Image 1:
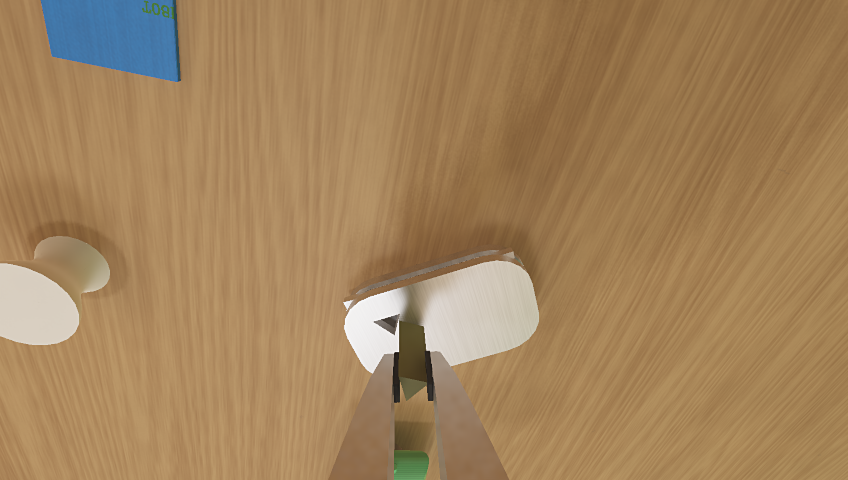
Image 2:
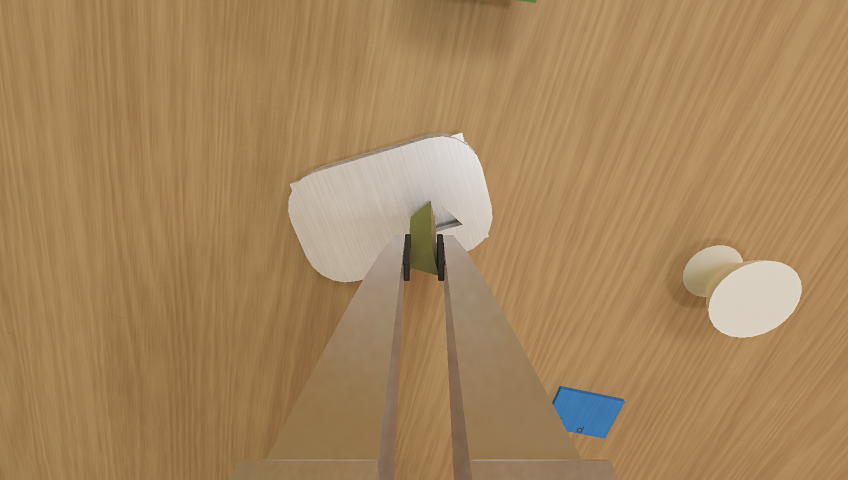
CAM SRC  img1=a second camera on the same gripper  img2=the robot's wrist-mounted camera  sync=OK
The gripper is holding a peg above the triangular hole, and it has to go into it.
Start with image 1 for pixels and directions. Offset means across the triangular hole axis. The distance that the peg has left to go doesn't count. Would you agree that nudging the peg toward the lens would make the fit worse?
No
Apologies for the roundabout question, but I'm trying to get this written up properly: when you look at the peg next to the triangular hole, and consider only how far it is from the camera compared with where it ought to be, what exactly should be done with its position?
Move it closer to the camera
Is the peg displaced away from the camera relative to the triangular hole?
Yes
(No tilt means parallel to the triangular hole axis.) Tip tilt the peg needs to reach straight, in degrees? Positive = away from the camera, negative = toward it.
-9°
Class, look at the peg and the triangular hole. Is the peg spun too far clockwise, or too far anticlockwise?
clockwise
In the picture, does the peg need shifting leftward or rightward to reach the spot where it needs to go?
It needs shifting leftward.
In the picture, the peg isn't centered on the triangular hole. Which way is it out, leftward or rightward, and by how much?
Rightward, 7.6 mm
